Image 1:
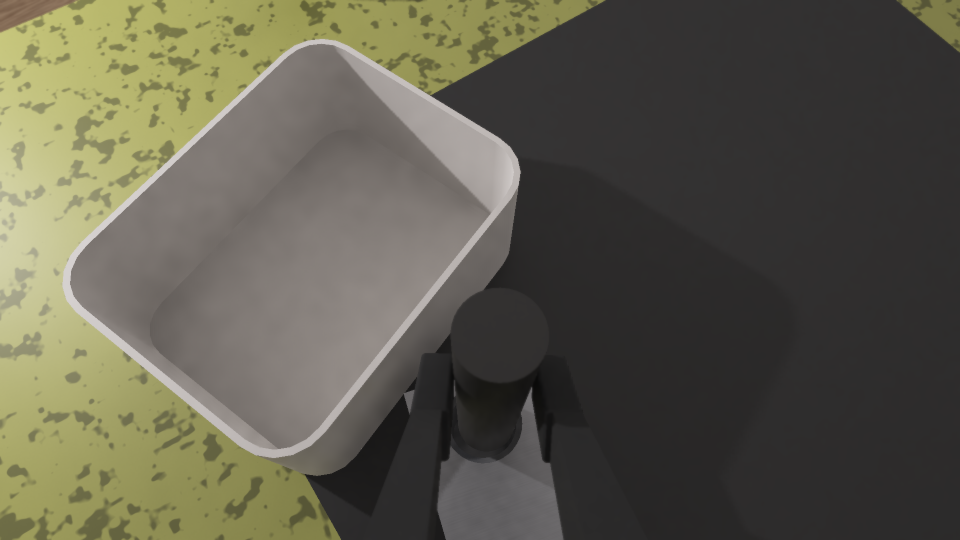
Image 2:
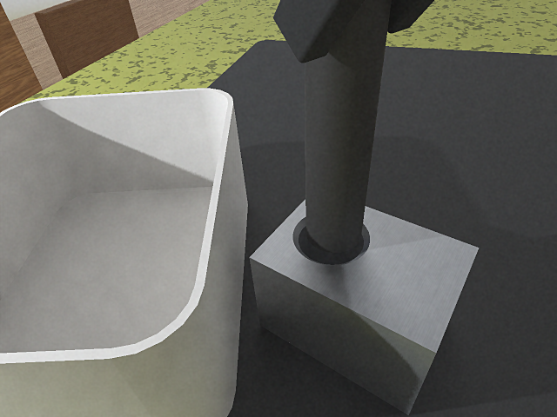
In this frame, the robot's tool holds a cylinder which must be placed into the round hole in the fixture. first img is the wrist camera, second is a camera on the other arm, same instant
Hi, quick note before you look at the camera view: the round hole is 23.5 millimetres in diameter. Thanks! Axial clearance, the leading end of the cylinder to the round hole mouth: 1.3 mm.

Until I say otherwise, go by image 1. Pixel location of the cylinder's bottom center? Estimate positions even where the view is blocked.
[486, 422]
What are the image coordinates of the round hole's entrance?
[483, 422]
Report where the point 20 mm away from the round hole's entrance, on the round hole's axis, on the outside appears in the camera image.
[484, 412]
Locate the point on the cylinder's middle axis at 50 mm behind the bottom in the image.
[490, 392]
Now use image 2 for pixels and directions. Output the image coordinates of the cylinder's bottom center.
[333, 232]
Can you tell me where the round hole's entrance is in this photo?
[331, 236]
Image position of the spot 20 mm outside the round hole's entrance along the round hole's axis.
[333, 192]
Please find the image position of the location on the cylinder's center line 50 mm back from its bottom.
[341, 101]
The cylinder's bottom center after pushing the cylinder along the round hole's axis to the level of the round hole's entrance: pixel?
[333, 234]
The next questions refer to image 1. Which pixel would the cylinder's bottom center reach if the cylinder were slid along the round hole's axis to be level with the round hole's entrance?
[486, 423]
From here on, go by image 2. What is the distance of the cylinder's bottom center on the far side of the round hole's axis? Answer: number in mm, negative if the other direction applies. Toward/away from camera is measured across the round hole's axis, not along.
0.6
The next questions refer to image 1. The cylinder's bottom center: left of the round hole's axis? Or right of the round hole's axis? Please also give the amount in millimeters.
Right, 1.0 mm
